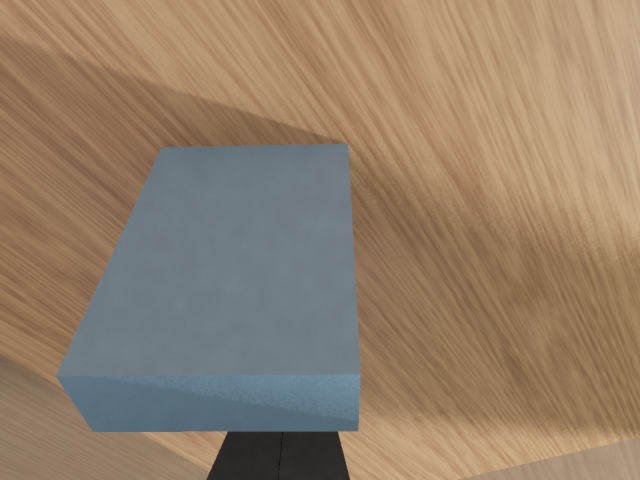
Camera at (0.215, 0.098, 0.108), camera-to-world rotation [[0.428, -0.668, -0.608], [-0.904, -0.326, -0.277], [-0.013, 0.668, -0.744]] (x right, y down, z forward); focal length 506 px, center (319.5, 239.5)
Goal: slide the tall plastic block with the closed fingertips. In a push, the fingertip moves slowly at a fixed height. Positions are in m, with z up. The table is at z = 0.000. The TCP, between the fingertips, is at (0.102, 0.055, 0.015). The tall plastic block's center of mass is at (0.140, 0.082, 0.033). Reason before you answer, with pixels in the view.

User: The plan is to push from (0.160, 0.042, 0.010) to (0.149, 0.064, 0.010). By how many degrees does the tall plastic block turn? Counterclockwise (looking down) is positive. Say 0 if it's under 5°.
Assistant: Center of mass: (242, 263)
Path: (439, 193) to (336, 195)
The line of the push goes through the center of mass.
That leaves almost no lever to turn it.
Answer: 0
